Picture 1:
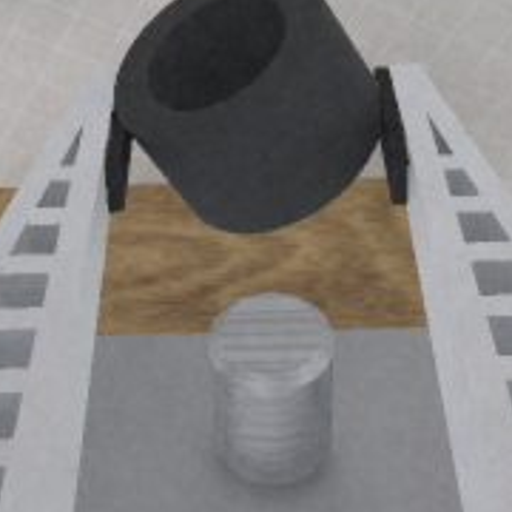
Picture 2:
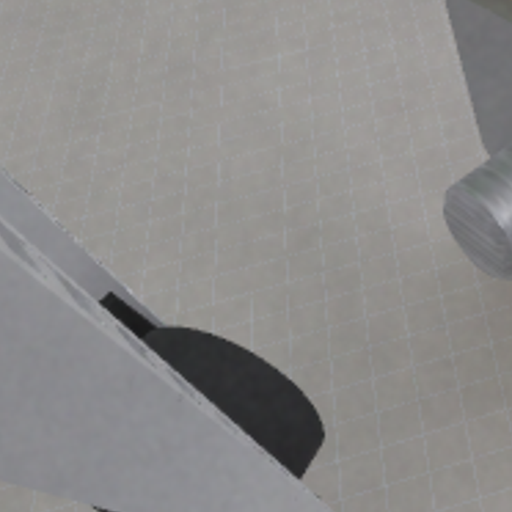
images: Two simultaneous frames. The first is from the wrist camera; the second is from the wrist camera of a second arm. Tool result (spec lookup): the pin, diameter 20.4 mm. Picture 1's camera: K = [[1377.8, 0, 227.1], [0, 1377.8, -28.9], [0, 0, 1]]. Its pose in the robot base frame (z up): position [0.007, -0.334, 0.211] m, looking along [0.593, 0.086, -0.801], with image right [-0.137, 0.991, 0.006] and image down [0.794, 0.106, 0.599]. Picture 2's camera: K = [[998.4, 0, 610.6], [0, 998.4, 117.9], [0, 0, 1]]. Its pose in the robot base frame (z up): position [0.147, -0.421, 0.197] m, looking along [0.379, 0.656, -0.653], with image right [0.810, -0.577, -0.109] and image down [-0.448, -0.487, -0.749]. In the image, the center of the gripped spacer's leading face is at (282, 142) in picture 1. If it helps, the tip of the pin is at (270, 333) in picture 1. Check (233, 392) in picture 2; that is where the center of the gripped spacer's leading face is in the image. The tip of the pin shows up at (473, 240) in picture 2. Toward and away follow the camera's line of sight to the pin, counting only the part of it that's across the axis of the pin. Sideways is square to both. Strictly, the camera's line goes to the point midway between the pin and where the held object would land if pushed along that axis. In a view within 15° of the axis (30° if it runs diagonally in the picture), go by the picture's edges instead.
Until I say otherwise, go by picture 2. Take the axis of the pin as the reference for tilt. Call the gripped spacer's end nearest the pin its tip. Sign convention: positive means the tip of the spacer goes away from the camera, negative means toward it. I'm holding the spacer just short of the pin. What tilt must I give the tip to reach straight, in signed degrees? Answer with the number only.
-19

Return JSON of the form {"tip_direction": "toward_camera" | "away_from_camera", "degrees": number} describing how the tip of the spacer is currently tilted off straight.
{"tip_direction": "away_from_camera", "degrees": 19}

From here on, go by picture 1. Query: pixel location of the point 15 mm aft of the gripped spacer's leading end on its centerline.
(232, 72)

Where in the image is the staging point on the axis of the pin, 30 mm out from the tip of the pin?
(267, 203)

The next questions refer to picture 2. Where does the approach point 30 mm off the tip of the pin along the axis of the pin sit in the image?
(332, 348)

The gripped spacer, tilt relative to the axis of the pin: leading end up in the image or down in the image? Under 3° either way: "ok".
up

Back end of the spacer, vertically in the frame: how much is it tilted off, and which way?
18°, down

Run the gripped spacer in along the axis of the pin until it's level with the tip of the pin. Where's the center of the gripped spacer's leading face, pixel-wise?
(461, 222)

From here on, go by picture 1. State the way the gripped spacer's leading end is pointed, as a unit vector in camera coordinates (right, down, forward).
[0.47, 0.69, 0.55]

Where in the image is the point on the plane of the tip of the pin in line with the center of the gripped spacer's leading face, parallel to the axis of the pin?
(285, 348)

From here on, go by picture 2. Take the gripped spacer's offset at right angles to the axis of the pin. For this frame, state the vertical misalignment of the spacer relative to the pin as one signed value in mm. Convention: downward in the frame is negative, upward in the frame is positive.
+3.8 mm

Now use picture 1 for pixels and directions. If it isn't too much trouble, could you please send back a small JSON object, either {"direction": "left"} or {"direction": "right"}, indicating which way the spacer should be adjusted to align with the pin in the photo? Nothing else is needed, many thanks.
{"direction": "left"}
